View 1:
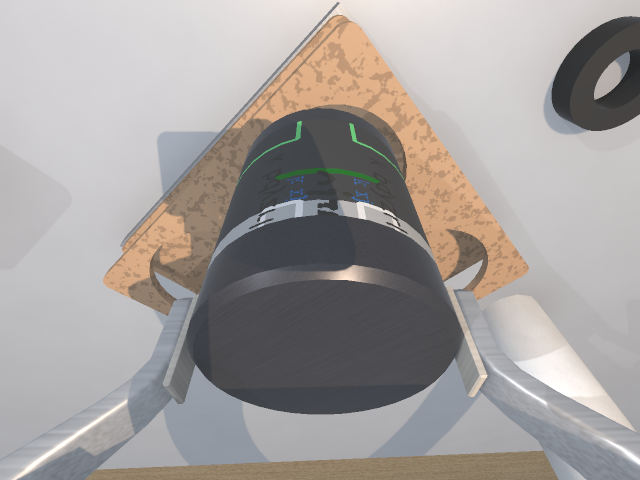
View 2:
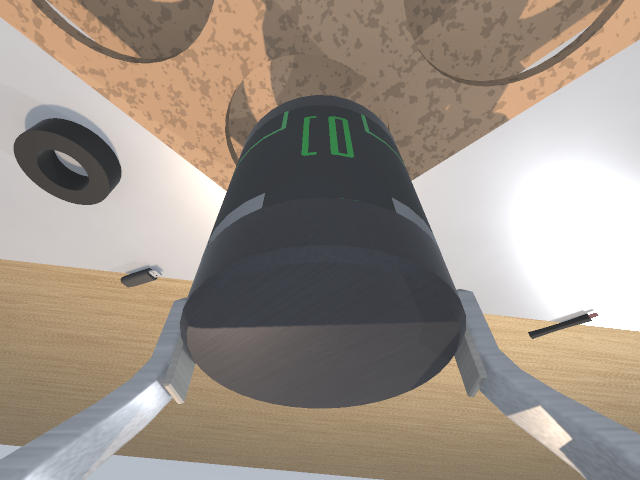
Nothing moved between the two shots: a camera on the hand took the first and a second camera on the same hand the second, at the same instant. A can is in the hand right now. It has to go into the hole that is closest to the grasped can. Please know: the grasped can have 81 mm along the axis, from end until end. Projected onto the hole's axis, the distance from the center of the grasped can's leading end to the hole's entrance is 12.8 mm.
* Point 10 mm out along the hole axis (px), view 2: (304, 156)
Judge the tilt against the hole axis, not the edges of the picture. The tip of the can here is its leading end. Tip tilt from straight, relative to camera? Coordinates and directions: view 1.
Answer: 2° toward the camera.
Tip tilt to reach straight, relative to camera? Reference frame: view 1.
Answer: 2° away from the camera.
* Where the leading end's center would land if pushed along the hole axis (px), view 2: (321, 158)
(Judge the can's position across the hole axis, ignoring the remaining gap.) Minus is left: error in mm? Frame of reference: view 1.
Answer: -5.3 mm
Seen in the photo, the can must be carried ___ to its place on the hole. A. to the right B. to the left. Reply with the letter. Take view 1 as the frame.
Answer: A
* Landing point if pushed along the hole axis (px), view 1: (318, 169)
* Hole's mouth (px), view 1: (332, 182)
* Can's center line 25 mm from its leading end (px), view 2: (320, 209)
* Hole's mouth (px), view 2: (306, 144)
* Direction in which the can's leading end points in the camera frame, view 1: [-0.01, -0.66, 0.75]
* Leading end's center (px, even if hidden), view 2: (320, 174)
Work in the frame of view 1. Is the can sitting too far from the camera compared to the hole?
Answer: No
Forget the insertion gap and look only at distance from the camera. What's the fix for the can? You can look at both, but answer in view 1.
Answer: Move it away from the camera.
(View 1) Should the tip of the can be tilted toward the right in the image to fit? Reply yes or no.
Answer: no
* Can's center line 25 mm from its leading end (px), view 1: (321, 219)
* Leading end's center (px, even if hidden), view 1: (320, 183)
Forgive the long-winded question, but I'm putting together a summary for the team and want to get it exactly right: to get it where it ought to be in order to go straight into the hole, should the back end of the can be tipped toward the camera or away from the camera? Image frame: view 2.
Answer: Away
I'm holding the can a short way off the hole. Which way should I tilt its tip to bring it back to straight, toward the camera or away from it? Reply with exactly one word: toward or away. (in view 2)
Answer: toward
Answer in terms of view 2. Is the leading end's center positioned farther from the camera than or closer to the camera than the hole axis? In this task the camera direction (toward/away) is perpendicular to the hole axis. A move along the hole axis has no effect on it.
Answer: Farther
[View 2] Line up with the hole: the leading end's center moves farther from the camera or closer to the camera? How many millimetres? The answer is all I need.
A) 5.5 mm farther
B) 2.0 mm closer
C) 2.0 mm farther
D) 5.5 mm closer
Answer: D
